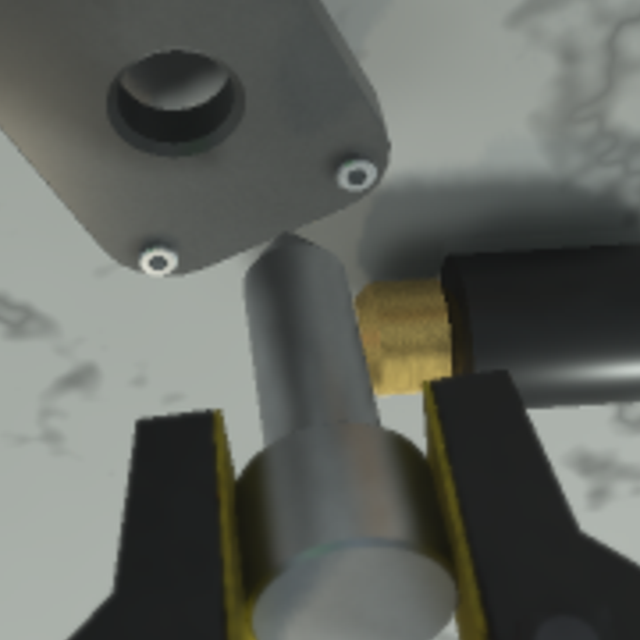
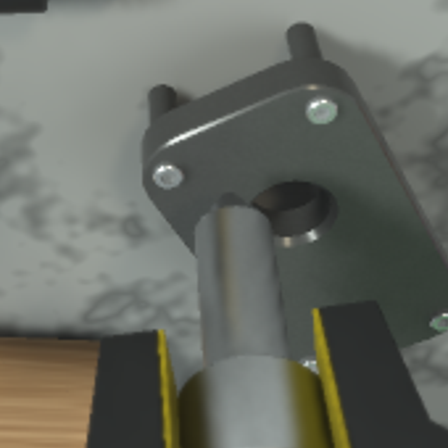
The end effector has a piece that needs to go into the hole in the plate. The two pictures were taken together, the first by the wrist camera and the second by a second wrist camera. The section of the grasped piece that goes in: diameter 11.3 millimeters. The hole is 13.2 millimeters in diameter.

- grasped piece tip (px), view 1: [287, 240]
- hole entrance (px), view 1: [176, 104]
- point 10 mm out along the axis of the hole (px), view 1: [179, 163]
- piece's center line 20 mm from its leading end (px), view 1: [312, 377]
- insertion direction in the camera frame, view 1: [-0.07, -0.57, 0.82]
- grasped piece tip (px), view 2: [229, 197]
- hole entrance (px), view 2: [291, 214]
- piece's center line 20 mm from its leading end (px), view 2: [241, 308]
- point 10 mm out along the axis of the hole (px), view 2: [301, 261]
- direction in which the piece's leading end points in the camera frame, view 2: [-0.03, -0.61, 0.79]
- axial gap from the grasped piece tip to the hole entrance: 8.6 mm
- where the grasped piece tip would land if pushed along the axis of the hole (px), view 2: [223, 158]
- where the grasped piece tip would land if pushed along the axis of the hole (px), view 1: [279, 188]
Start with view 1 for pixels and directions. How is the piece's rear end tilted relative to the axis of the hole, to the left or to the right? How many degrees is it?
1.4 degrees right
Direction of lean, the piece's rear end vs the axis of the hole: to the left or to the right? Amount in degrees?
1.4 degrees right
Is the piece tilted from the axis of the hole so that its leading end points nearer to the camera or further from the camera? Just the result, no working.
further
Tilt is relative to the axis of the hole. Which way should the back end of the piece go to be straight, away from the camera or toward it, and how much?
Away from the camera, 1.9 degrees.
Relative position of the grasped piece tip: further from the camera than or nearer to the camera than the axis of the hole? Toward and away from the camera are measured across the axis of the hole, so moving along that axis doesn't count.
further
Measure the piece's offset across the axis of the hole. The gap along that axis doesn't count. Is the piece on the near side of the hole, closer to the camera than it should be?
No
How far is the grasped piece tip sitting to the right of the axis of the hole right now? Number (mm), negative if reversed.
10.8
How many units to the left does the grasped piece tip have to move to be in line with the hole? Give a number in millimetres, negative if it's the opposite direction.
10.8
